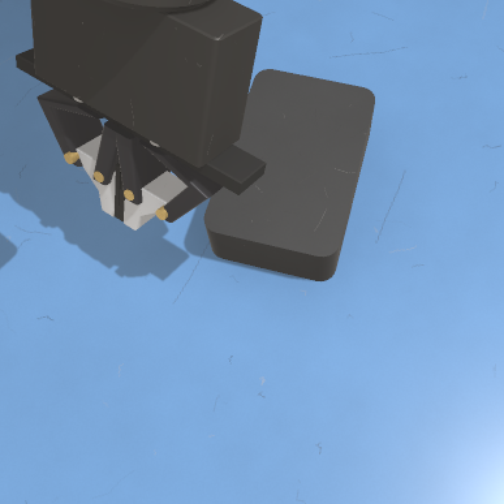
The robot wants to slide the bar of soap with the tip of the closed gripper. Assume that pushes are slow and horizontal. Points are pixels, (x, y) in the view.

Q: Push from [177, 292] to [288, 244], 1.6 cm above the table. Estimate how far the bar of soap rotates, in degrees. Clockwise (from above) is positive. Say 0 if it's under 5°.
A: -16
